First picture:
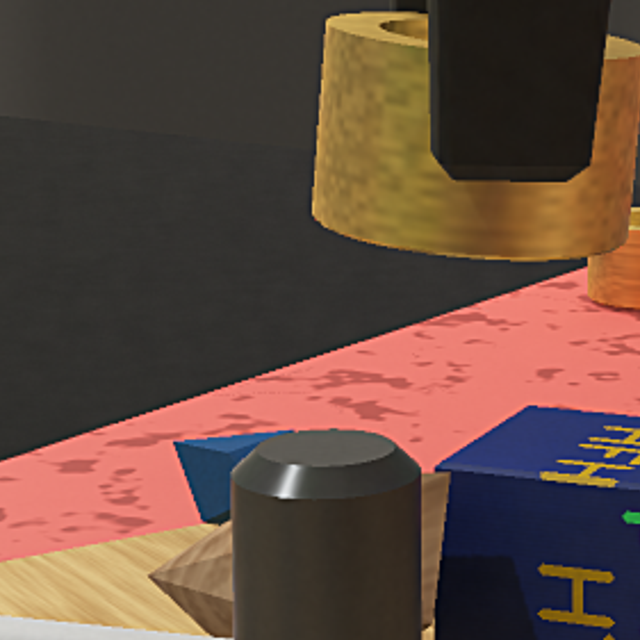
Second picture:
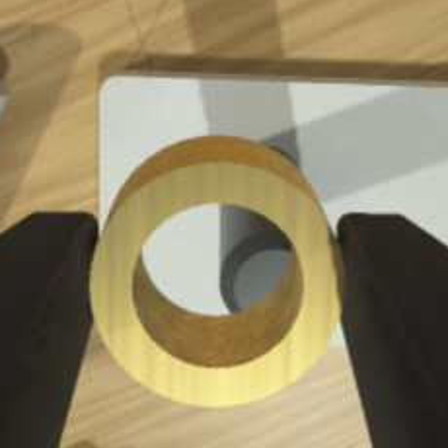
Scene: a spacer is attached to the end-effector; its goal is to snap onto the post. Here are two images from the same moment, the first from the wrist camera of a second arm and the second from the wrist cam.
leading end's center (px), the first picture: (470, 226)
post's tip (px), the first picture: (326, 447)
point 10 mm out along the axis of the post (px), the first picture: (324, 323)
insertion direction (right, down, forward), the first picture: [-0.02, 0.98, 0.18]
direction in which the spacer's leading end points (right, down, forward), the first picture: [-0.10, 0.98, 0.18]
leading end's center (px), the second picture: (216, 243)
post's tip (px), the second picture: (274, 287)
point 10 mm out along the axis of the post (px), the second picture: (278, 319)
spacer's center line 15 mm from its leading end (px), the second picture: (218, 284)
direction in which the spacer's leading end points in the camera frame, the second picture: [-0.07, -0.18, 0.98]
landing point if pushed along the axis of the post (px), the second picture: (217, 200)
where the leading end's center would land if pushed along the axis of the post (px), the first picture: (470, 415)
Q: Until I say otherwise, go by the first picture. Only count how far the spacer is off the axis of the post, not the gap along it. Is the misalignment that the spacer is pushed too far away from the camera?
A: Yes
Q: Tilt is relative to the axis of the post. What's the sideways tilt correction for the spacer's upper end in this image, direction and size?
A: Left, 5°
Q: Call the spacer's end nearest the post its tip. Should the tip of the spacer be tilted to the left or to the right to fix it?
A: The tip should be tilted to the right.
